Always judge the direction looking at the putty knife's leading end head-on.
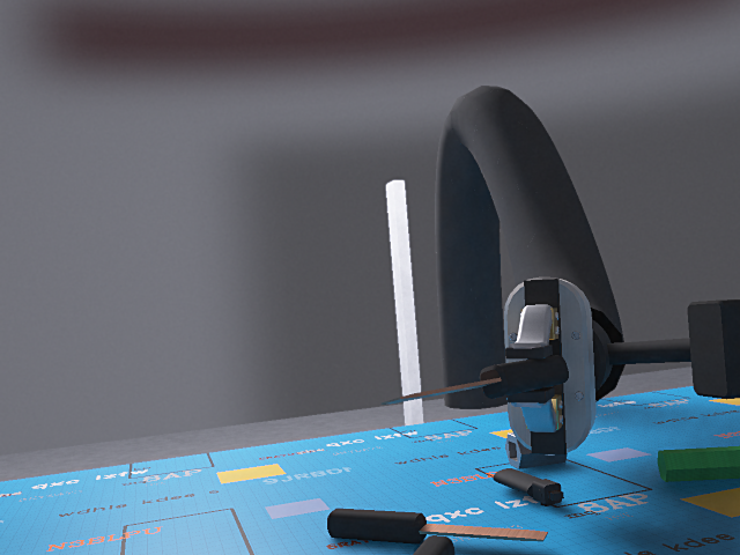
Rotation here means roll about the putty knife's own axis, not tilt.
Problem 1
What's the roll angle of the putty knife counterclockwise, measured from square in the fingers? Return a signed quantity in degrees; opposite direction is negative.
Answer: 15
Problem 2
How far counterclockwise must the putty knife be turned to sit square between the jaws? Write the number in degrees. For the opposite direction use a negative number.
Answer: -15
